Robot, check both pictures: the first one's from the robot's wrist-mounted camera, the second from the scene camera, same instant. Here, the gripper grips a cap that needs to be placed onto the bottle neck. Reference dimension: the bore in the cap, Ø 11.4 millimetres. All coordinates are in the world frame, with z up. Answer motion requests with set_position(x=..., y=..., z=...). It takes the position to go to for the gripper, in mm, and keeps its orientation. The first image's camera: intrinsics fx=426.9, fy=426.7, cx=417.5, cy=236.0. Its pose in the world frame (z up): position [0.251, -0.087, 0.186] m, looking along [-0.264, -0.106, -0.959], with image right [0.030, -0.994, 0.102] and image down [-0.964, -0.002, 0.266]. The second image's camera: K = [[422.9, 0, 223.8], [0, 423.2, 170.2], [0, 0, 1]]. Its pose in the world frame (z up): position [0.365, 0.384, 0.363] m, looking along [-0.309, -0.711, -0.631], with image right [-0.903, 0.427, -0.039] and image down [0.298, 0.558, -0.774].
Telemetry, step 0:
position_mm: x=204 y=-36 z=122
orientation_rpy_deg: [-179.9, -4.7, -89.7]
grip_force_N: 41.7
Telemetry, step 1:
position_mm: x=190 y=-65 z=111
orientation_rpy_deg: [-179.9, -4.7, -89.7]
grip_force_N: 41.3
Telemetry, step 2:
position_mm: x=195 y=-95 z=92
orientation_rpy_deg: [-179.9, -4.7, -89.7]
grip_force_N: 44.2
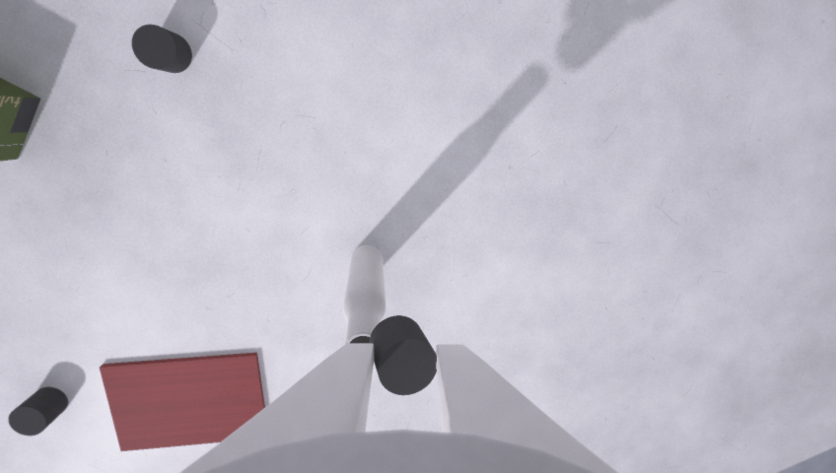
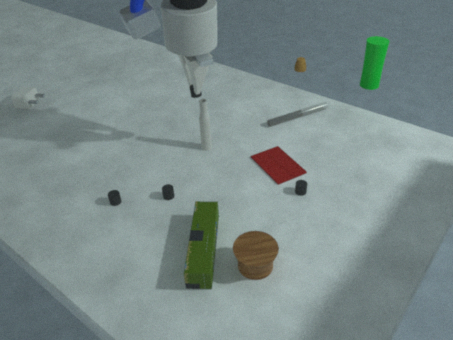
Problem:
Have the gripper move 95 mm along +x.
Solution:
set_position(x=290, y=-95, z=92)
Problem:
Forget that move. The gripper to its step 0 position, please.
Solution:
set_position(x=204, y=-36, z=122)
